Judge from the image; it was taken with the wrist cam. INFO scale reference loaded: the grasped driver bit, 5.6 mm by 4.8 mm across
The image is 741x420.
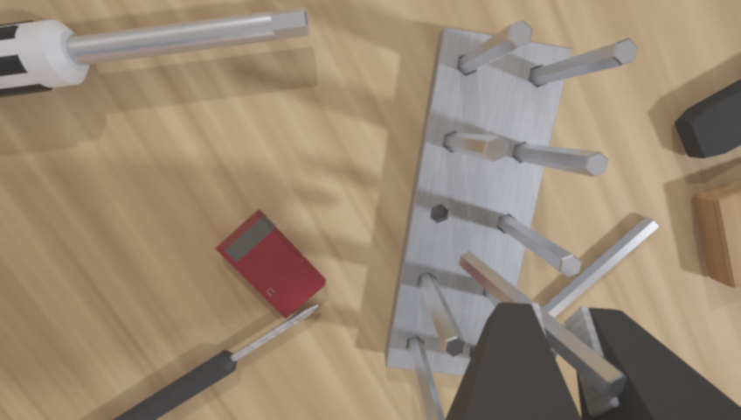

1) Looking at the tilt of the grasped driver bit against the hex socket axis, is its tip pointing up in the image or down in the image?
Up
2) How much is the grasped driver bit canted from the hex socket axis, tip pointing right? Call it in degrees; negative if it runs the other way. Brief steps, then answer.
Tip at (466, 259)
30 mm back along its center line: (543, 324)
If it were straight, that would be at (504, 306)
The difference has a component of 44.3 px right
At about 4.81 px/mm, that's 44.3 / 4.81 = 9.2 mm
Its tail end leans asin(9.2 / 30) = 18° that way, so its tip points left
So: -18
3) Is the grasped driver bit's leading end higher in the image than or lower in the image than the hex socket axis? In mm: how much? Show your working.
Tip at (466, 259), hex socket at (439, 214)
Gap along the axis ≈ 22.0 mm
Pushed straight in, it lands at (449, 237)
Its miss has a component of 23.8 px down in the image
Scale that way ≈ 3.01 px/mm
Offset = 23.8 / 3.01 = 7.9 mm
So: Lower, 7.9 mm
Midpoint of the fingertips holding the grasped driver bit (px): (551, 312)
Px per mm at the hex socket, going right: 3.1
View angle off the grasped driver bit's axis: 43°
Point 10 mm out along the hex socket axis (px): (445, 221)
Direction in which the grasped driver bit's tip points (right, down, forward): [-0.33, -0.35, 0.88]
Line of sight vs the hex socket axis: 16°
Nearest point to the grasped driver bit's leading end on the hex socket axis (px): (454, 231)
